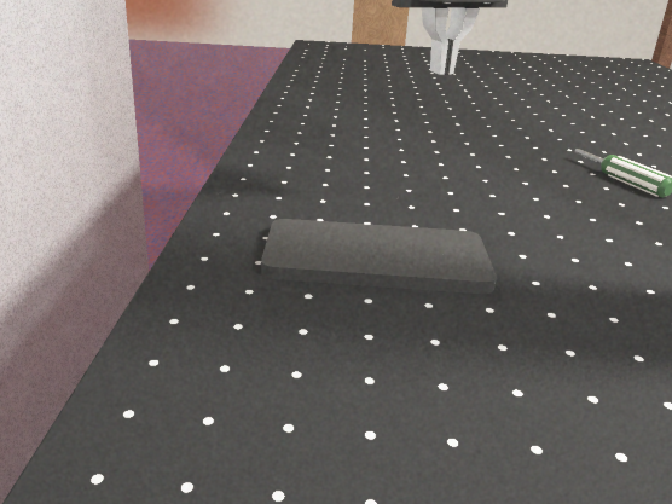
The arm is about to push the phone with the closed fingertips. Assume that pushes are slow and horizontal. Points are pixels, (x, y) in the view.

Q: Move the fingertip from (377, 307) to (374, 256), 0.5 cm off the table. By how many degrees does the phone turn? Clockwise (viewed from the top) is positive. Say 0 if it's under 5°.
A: 0
